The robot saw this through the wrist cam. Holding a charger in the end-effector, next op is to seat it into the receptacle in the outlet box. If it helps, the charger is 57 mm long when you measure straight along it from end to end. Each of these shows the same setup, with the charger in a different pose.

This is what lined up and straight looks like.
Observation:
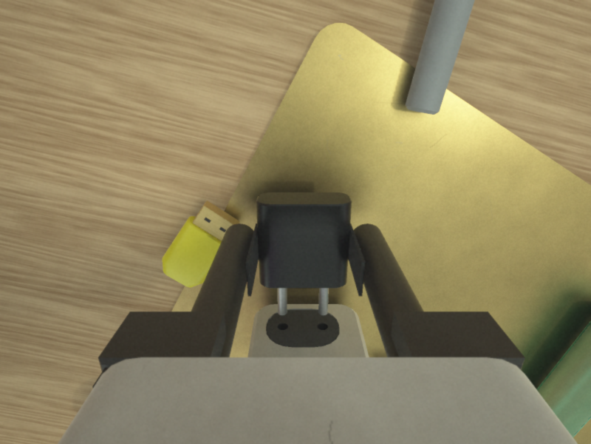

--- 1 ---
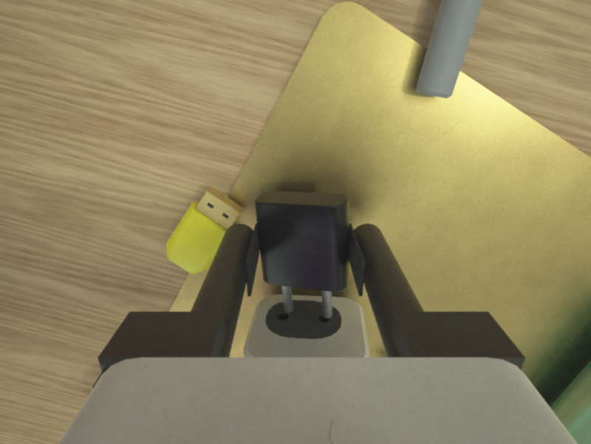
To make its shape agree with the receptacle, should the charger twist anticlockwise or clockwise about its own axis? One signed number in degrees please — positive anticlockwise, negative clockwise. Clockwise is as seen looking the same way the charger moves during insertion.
13
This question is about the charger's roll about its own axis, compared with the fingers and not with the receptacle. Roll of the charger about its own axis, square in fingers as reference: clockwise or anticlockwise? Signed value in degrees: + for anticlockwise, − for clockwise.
-18
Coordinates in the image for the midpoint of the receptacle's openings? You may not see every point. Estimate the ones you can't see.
(303, 317)
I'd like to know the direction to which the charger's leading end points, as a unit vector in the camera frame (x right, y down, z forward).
[0.06, 0.92, 0.38]

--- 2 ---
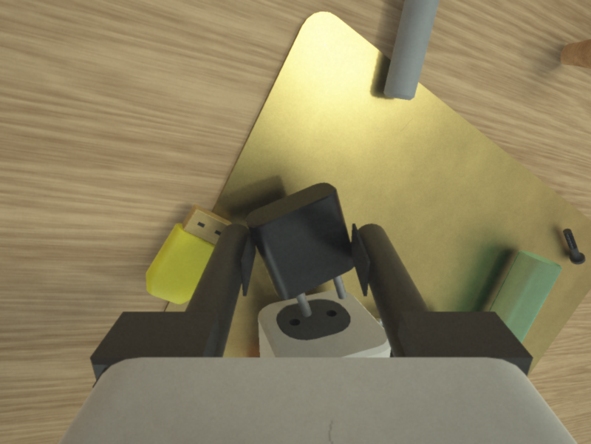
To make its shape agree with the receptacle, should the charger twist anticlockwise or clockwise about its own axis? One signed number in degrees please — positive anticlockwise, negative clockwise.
2
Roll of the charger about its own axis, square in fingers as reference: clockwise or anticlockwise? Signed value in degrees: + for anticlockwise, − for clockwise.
20
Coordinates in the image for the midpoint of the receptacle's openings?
(313, 317)
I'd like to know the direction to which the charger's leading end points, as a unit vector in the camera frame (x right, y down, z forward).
[0.29, 0.84, 0.47]

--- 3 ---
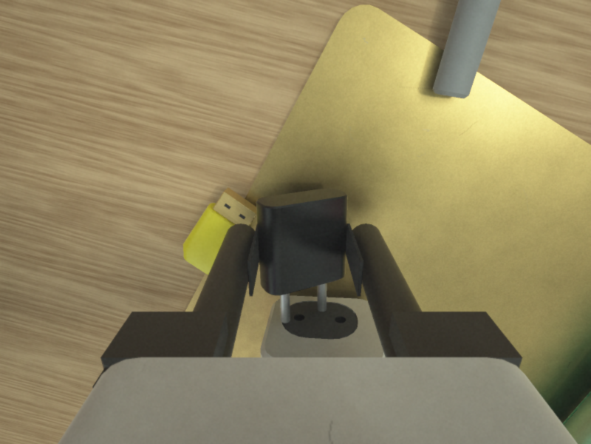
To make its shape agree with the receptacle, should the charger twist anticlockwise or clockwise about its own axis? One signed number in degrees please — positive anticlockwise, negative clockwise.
-32
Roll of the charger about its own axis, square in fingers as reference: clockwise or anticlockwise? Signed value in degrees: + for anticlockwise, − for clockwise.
26
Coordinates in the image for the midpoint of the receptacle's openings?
(319, 318)
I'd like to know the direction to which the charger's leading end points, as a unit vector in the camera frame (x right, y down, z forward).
[0.02, 0.94, 0.34]

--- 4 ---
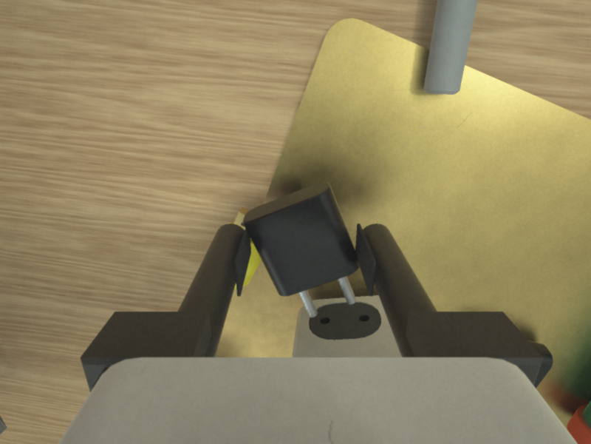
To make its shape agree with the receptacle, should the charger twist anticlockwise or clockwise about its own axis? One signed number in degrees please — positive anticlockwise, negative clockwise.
-5
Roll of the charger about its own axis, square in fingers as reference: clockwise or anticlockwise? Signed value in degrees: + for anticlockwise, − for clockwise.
0
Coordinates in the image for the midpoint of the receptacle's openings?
(344, 319)
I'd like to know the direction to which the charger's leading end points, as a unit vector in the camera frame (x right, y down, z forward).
[0.38, 0.86, 0.35]

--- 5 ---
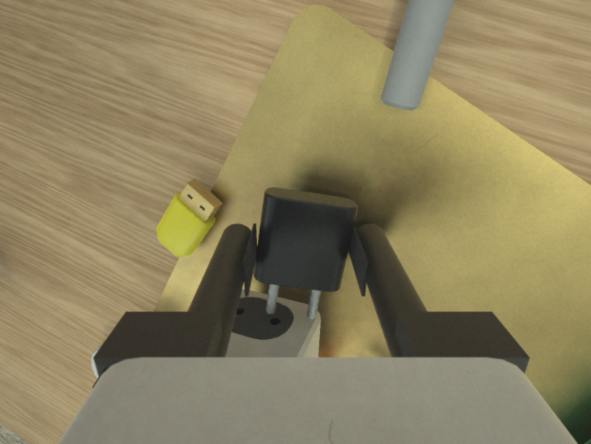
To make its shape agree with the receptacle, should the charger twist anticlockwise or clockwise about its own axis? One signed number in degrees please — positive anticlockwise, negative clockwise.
-21
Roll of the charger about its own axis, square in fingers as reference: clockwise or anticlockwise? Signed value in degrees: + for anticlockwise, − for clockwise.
0
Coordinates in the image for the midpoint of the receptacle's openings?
(256, 316)
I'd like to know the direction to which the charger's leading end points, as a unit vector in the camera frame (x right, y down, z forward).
[-0.16, 0.93, 0.33]
